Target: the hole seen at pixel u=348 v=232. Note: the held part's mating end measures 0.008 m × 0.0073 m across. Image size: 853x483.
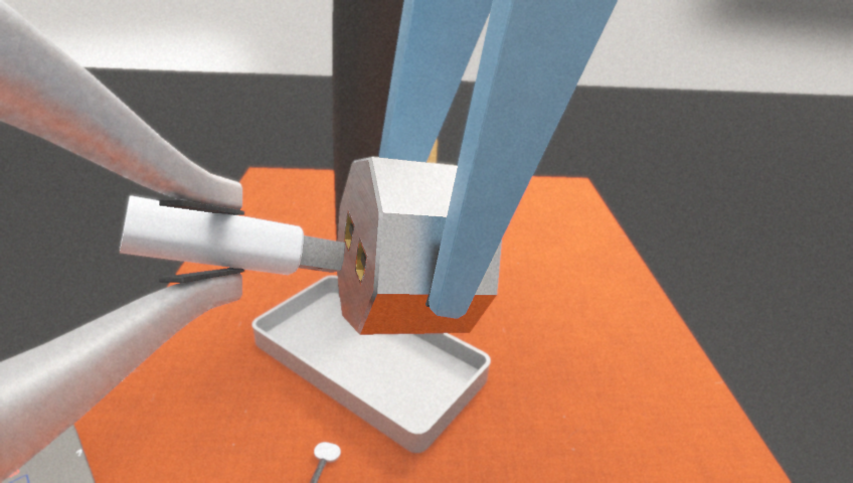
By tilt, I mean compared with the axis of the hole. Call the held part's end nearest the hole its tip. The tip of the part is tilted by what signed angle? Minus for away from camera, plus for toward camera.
-9.2°
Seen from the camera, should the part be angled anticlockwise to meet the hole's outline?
No
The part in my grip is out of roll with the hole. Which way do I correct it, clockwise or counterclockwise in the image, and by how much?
Clockwise, by 38.8°.
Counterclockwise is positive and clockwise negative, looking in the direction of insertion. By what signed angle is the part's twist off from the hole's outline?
+38.8°
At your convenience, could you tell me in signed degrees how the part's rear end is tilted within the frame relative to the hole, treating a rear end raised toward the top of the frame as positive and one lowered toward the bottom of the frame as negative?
+6.8°
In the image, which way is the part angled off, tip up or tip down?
Tip down
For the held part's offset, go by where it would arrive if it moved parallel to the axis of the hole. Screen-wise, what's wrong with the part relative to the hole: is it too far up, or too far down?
It's too far down on the screen.
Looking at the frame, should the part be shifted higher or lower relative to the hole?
Higher
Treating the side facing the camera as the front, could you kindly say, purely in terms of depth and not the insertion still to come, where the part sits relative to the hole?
In front of it
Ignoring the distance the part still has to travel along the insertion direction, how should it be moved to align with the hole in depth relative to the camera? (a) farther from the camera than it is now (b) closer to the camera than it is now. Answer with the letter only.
a
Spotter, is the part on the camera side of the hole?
Yes
